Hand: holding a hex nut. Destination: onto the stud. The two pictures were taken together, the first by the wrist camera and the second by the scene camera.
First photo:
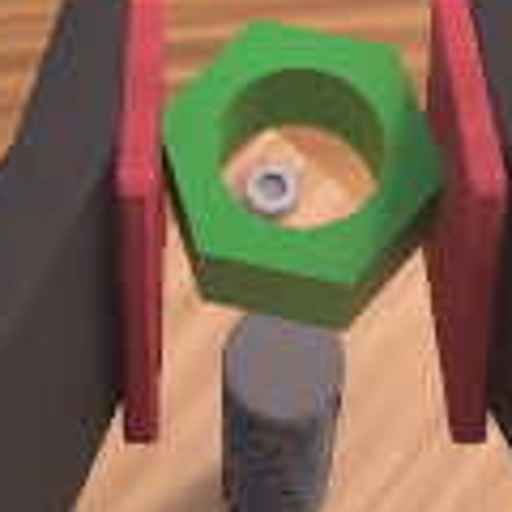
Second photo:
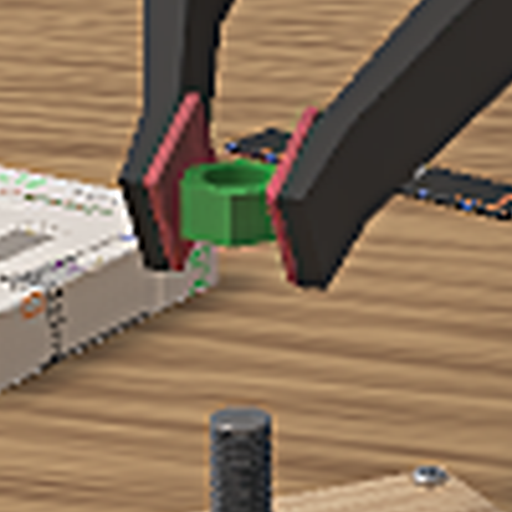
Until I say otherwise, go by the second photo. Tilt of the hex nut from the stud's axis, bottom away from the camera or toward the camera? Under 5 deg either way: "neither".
neither
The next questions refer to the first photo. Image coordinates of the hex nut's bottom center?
[296, 200]
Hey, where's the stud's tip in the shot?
[284, 359]
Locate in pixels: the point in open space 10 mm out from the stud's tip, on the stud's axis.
[287, 313]
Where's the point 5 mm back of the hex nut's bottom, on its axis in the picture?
[298, 168]
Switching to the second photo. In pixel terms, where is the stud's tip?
[240, 417]
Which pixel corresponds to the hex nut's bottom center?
[237, 229]
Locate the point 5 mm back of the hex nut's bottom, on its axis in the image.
[236, 198]
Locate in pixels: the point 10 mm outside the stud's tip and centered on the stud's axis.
[239, 357]
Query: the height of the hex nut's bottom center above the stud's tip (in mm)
31
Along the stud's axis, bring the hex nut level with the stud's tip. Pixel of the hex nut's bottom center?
[240, 417]
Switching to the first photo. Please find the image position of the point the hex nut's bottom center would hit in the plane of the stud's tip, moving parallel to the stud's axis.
[284, 359]
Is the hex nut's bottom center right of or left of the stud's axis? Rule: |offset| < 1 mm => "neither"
neither
